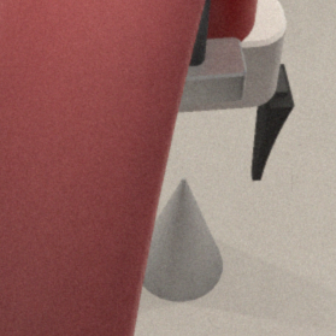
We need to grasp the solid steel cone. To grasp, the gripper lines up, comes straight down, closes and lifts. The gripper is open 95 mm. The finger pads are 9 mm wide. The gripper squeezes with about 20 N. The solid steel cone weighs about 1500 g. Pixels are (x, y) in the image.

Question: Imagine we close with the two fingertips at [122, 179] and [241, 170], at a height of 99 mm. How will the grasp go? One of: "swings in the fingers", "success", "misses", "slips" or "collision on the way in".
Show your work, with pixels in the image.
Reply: Way in: clear.
Between the pads: nothing. They close 8 mm to the side of it.
Answer: misses
